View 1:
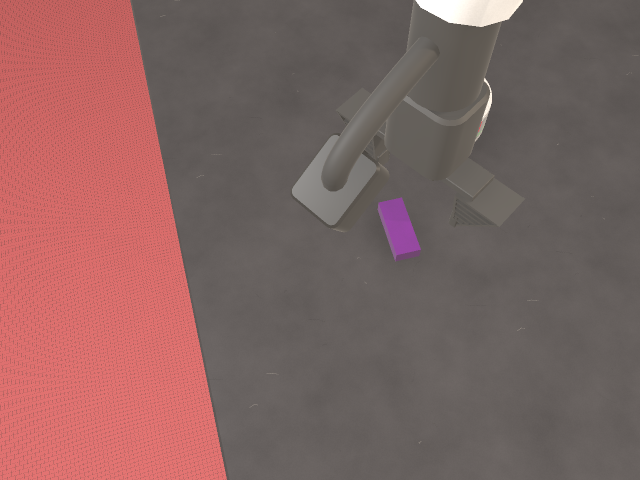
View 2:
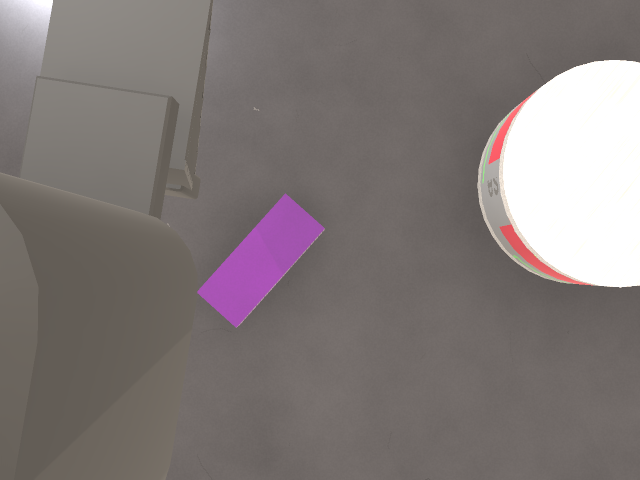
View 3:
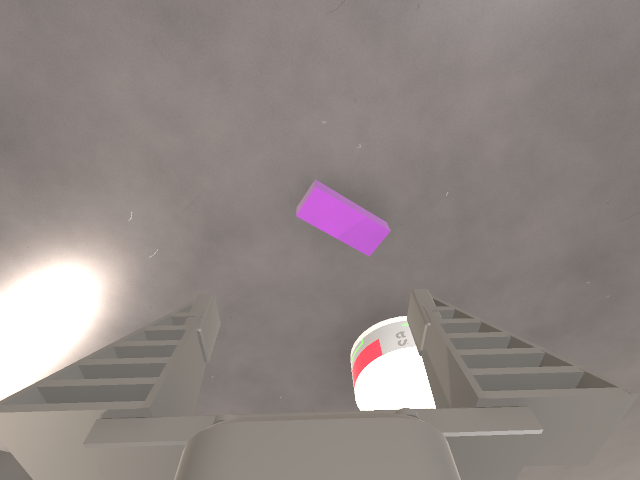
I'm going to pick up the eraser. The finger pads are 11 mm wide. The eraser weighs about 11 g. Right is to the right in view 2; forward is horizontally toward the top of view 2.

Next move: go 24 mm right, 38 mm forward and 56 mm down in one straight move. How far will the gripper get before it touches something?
All the way
